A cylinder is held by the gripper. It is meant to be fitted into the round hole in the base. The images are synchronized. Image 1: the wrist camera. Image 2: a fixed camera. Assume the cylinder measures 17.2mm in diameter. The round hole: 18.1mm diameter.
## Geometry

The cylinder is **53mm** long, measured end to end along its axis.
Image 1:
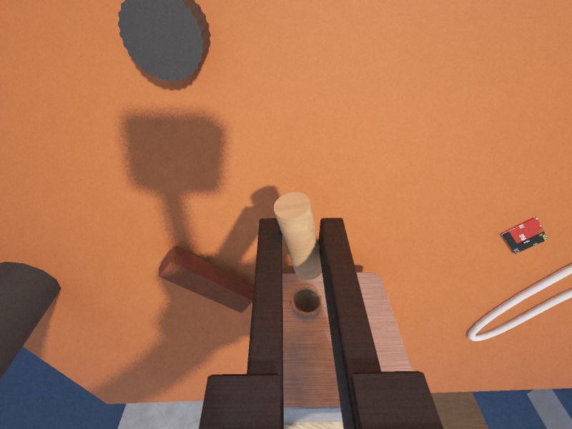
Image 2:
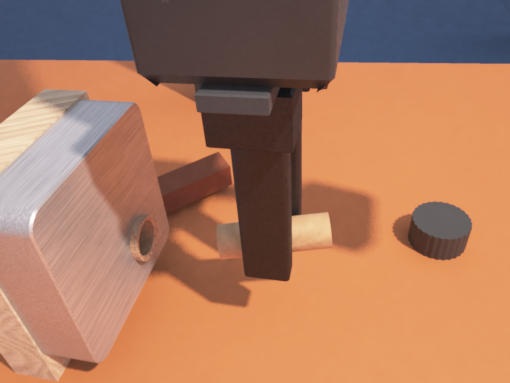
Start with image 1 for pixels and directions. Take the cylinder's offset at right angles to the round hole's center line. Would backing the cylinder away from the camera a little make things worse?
No
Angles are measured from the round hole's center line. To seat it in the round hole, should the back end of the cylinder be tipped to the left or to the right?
right
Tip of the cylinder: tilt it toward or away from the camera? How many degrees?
Toward, 7°
